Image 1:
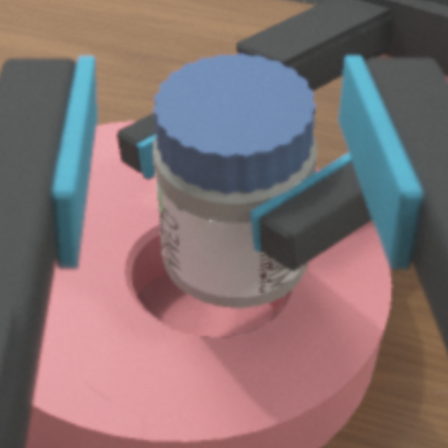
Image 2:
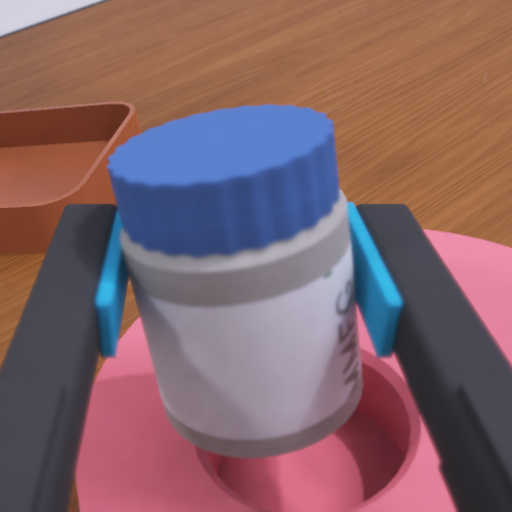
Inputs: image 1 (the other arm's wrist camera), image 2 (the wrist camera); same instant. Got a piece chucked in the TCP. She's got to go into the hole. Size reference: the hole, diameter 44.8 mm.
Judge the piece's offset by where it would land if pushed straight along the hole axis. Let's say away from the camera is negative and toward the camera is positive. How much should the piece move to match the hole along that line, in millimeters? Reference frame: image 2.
-2.3 mm
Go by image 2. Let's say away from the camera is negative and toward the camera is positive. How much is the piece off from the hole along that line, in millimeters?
+2.3 mm
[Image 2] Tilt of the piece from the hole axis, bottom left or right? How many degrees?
0°
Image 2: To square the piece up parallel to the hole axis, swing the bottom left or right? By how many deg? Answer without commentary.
0°
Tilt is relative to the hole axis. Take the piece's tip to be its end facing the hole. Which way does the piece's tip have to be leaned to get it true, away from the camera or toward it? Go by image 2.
Away
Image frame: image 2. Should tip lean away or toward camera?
away
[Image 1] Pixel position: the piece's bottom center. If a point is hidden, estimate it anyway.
(235, 253)
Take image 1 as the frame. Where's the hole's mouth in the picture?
(208, 271)
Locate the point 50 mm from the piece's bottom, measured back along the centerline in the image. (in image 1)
(234, 115)
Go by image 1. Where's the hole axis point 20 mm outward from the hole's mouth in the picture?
(213, 219)
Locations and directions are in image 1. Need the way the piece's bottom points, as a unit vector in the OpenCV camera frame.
[0.06, 0.78, 0.63]
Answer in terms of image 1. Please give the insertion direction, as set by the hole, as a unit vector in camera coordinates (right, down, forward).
[-0.04, 0.83, 0.56]
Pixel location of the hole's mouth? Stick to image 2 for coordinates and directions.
(302, 415)
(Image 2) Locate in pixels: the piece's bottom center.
(262, 390)
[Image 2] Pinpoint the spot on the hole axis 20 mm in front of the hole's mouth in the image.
(293, 349)
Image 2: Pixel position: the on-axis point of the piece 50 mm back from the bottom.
(222, 164)
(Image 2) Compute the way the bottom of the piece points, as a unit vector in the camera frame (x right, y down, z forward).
[0.18, 0.88, 0.43]
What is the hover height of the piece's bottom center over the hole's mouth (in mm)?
12.0 mm
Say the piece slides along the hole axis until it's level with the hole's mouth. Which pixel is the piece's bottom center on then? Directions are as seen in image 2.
(268, 428)
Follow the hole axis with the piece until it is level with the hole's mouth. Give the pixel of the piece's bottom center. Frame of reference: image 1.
(231, 284)
